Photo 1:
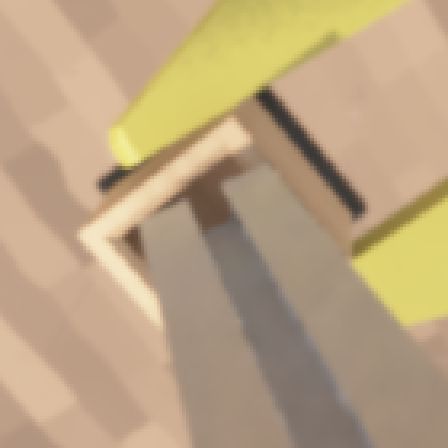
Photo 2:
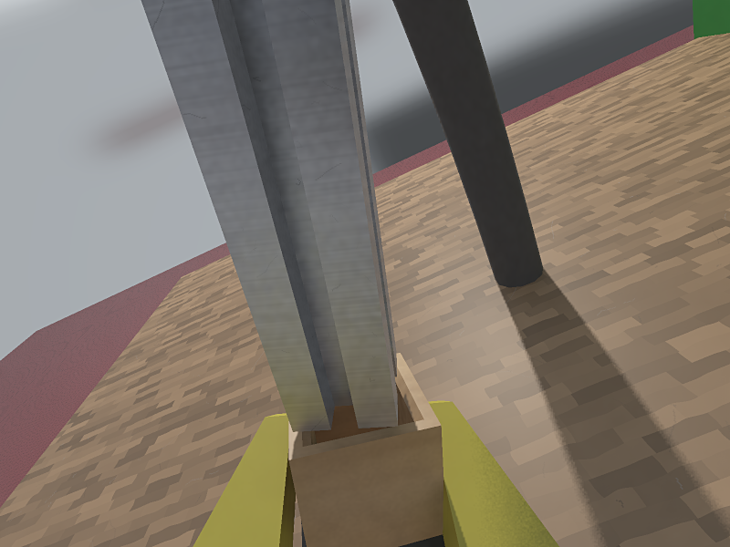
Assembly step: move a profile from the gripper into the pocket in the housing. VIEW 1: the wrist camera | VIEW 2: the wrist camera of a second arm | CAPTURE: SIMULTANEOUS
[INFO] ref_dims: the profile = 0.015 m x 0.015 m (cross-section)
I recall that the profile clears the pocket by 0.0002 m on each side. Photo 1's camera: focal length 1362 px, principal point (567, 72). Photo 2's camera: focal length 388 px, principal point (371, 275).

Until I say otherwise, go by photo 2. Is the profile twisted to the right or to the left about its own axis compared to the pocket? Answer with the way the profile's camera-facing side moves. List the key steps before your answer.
Across its tip, its midline runs from (303, 392) to (397, 385)
Matched to the pocket, that would run from (302, 401) to (395, 376)
So it's rolled about 15° to the left
So: Left
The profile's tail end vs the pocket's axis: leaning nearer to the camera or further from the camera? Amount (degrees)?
11 degrees nearer
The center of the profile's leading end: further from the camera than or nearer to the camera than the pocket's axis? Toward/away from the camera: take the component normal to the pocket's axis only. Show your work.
Photo 2: tip at (349, 388), pocket at (354, 396)
Photo 1: tip at (230, 251), pocket at (217, 248)
Let g be the gap along the axis, d the offset away from photo 2's camera, and s the offset to the right in photo 2
s ≈ -0.7 mm
In photo 2 it looks 1.2 mm out along the axis: 0.81 g + 0.58 d = 1.2
In photo 1 it looks 1.5 mm across the axis (right is positive): -0.62 d - 0.78 s = 1.5
Solving: g = 2.6 mm, d = -1.5 mm
So: Nearer
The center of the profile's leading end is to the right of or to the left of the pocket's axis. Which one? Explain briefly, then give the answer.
Tip at (349, 388), pocket at (354, 396)
Gap along the axis ≈ 2.6 mm
Pushed straight in, it lands at (351, 403)
Its miss has a component of 4.2 px to the left
Scale that way ≈ 6.24 px/mm
Offset = 4.2 / 6.24 = 0.7 mm
So: Left
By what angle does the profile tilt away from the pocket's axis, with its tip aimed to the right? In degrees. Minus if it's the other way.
4
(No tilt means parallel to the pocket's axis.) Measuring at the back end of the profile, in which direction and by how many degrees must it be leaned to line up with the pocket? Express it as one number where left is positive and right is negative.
-4°
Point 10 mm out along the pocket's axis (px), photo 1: (208, 274)
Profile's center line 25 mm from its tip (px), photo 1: (260, 311)
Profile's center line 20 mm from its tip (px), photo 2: (325, 280)
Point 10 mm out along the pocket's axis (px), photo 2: (347, 342)
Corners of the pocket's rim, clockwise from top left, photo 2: (305, 380), (388, 363), (414, 416), (310, 439)
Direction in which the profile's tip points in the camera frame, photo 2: [0.13, 0.86, 0.49]
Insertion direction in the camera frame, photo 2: [0.09, 0.94, 0.32]
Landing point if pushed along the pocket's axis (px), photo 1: (232, 245)
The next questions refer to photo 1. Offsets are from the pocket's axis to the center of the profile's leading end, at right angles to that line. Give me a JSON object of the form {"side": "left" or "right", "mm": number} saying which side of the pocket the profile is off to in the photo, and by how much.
{"side": "right", "mm": 1.5}
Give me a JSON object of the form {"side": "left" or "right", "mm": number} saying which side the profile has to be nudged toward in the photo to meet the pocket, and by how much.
{"side": "left", "mm": 1.5}
